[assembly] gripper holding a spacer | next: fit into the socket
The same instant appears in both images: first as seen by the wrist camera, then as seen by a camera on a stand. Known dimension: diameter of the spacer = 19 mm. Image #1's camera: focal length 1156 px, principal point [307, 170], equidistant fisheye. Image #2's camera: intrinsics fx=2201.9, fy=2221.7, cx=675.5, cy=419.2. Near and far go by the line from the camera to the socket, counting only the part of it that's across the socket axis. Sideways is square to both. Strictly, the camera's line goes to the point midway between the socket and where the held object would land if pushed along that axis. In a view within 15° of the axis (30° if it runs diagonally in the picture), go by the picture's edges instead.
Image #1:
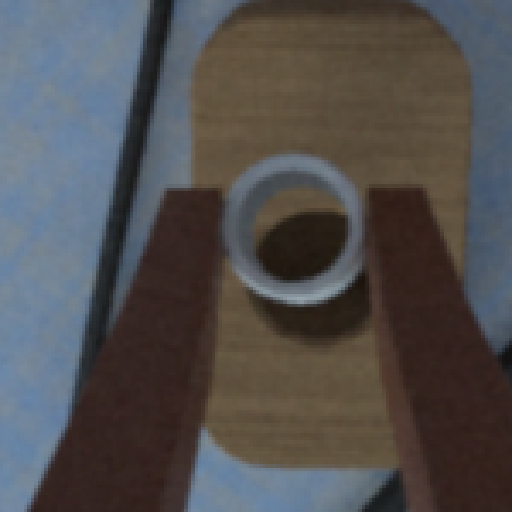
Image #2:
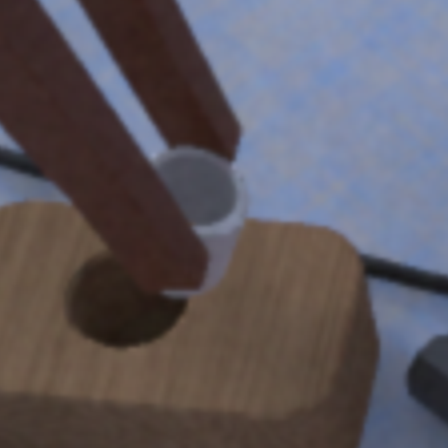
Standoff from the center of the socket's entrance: 11.3 mm
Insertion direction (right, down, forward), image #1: [0.01, -0.25, 0.97]
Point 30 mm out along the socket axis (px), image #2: [89, 190]
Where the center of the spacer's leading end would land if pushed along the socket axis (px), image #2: [187, 288]
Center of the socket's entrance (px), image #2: [128, 295]
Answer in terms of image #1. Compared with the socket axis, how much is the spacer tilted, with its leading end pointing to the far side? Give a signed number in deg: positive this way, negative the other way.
22
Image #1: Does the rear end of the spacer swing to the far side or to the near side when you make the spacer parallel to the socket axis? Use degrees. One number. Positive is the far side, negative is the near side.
22
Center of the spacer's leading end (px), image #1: [302, 237]
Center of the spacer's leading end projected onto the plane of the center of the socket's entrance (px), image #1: [303, 214]
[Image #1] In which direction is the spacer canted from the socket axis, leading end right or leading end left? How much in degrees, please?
Right, 4°
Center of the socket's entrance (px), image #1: [319, 277]
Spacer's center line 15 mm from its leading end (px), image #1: [294, 228]
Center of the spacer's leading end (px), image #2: [174, 251]
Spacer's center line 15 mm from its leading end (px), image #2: [191, 200]
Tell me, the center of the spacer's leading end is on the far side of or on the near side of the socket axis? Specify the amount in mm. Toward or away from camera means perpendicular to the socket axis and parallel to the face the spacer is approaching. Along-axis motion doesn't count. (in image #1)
Near side, 10.1 mm
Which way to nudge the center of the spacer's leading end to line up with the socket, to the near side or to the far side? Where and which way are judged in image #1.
Far side
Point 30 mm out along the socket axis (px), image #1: [318, 353]
